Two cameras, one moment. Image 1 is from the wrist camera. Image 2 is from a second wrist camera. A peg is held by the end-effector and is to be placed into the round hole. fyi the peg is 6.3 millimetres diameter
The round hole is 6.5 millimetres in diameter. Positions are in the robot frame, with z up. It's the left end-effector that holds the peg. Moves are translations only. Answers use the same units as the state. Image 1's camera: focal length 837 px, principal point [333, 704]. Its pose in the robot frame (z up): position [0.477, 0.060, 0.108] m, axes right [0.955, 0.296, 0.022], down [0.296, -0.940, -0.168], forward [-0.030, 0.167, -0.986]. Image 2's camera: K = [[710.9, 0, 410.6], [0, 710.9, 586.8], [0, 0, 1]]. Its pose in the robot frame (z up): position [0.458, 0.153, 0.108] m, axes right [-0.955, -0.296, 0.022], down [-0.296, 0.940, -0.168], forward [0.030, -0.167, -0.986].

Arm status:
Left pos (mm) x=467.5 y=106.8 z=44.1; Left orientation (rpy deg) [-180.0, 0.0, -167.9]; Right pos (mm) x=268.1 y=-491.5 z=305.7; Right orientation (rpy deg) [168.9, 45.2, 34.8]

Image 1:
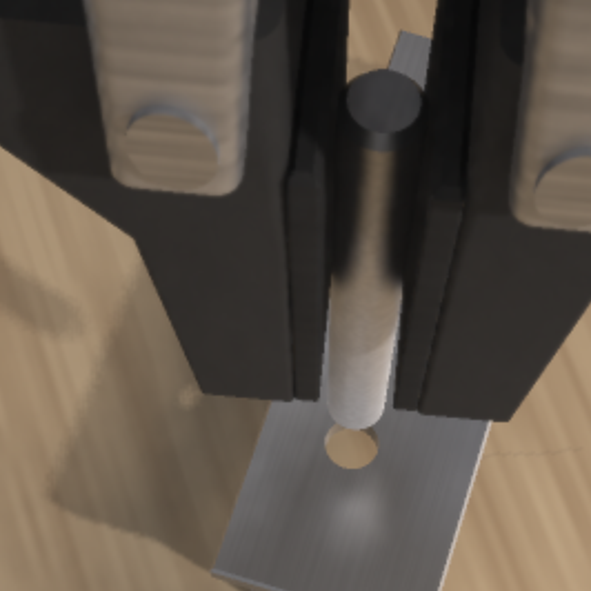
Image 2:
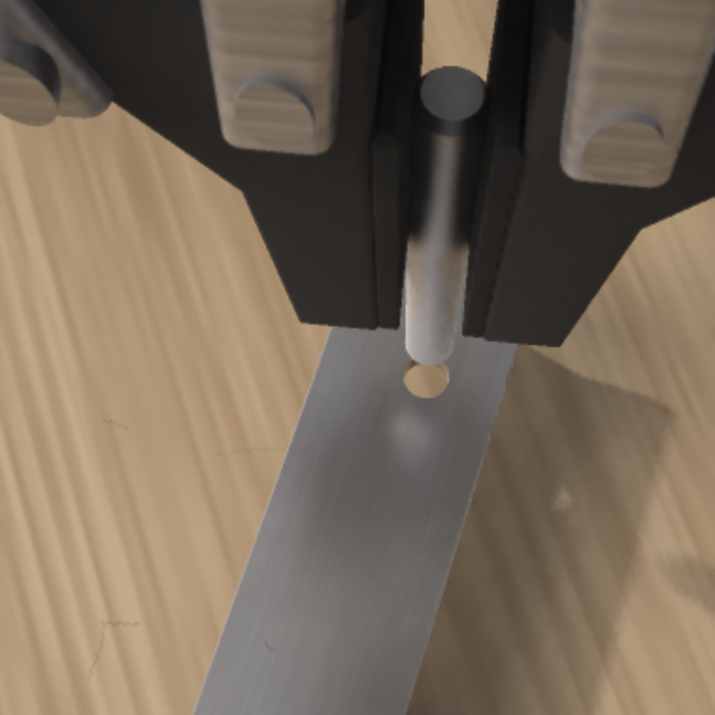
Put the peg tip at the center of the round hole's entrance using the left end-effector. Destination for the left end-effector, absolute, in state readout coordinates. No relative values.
x=467.5 y=106.8 z=35.3
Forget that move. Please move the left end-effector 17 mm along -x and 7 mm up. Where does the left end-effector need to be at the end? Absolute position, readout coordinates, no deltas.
x=450.5 y=106.8 z=51.1
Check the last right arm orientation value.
[168.9, 45.2, 34.8]
